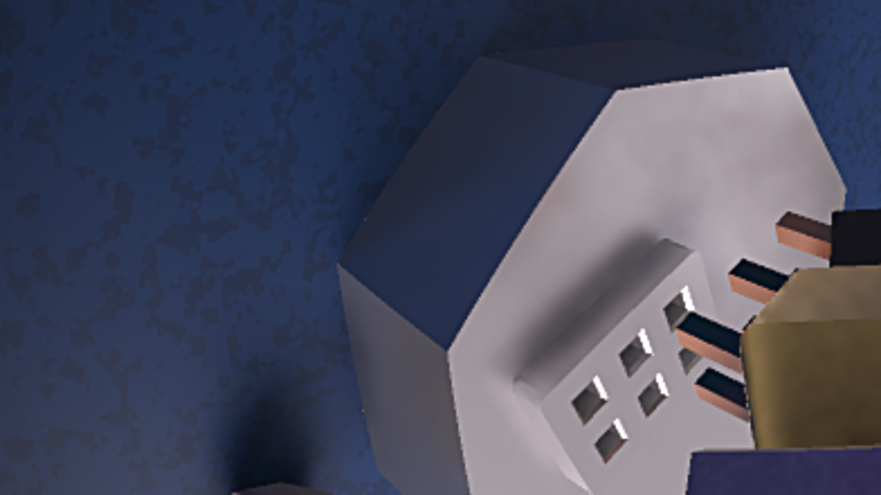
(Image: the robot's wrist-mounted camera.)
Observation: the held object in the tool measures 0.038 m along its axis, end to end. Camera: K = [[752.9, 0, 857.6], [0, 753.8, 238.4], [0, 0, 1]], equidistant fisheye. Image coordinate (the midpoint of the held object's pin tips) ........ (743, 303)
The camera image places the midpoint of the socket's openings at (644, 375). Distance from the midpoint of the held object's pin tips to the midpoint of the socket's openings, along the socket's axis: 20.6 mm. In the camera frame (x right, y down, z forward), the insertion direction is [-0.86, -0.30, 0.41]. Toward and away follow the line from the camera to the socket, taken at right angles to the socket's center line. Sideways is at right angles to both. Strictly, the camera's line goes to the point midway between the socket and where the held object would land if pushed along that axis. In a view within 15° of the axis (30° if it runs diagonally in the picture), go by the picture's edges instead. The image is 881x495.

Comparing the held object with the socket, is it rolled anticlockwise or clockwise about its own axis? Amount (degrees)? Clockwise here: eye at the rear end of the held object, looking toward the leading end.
0°
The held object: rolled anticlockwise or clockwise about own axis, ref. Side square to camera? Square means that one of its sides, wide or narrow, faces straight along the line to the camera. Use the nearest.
clockwise
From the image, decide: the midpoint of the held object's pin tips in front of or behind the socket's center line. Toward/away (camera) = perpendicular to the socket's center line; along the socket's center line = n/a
in front
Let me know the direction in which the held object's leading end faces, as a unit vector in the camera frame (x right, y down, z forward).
[-0.87, -0.29, 0.41]
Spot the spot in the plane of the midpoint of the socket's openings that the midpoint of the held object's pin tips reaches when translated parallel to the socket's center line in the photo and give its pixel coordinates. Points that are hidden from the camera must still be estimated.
(645, 260)
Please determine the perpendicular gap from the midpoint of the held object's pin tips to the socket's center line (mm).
22.7
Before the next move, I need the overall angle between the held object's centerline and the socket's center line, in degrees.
1
